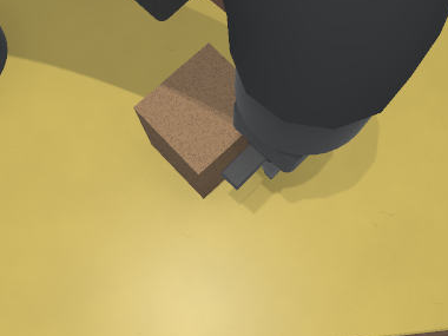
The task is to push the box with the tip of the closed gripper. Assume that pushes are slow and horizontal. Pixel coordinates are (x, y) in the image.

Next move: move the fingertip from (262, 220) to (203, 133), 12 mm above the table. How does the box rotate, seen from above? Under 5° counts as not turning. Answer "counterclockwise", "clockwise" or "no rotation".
no rotation
